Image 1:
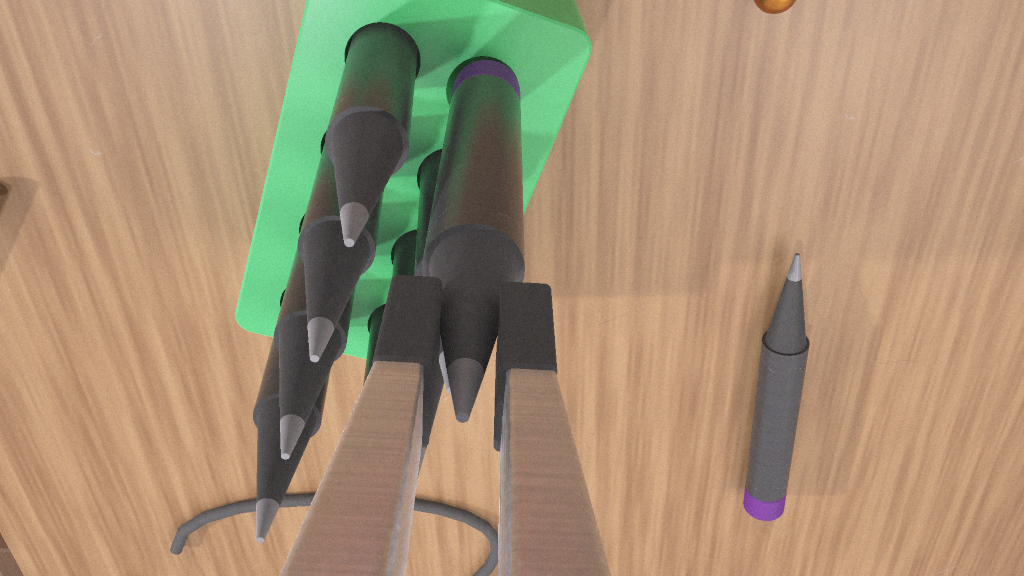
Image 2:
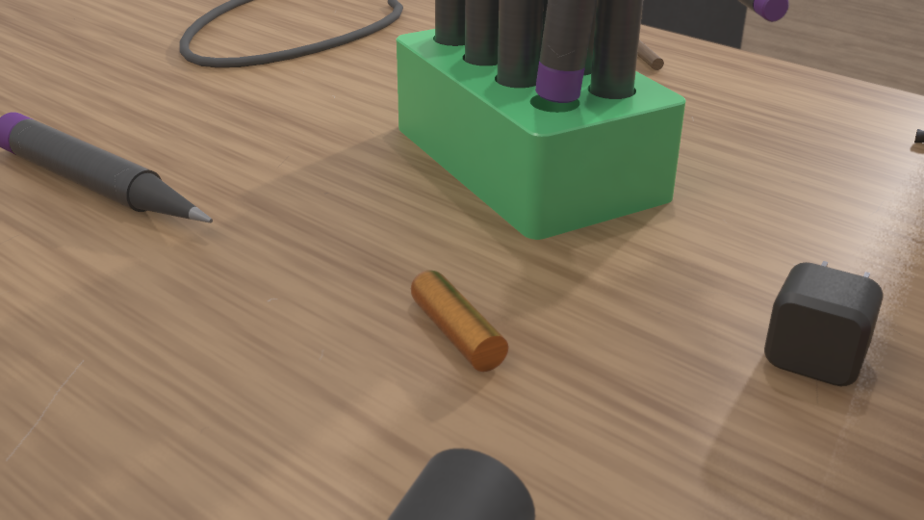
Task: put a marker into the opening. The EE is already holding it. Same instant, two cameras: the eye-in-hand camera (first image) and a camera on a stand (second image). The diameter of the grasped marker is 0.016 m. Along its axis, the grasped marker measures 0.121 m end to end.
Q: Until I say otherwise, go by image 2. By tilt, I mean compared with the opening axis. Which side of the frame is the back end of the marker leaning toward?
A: Right
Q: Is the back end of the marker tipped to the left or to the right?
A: right
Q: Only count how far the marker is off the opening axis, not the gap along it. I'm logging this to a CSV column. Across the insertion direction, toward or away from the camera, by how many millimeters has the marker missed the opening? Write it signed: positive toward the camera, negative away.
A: 1.5
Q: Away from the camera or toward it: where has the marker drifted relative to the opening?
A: Toward it
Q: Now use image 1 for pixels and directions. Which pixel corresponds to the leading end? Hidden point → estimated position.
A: (486, 91)
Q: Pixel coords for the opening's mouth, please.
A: (482, 91)
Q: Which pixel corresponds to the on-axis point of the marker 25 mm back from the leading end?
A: (483, 129)
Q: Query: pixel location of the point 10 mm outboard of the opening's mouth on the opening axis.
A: (484, 108)
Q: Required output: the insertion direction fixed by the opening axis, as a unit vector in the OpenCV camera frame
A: [-0.06, -0.57, 0.82]
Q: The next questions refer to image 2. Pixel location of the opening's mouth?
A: (554, 102)
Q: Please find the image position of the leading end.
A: (557, 95)
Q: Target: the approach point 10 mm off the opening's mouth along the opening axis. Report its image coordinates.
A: (556, 75)
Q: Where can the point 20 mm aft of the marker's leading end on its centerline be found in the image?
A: (565, 40)
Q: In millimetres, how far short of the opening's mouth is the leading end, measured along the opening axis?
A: 3.4 mm
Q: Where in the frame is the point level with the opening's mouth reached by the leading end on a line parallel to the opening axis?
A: (556, 104)
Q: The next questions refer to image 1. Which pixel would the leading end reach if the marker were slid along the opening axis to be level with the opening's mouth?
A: (486, 86)
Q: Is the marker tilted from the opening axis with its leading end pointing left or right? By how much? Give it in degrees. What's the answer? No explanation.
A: 3° right
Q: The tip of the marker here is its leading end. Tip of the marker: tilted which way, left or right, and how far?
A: 3° to the right
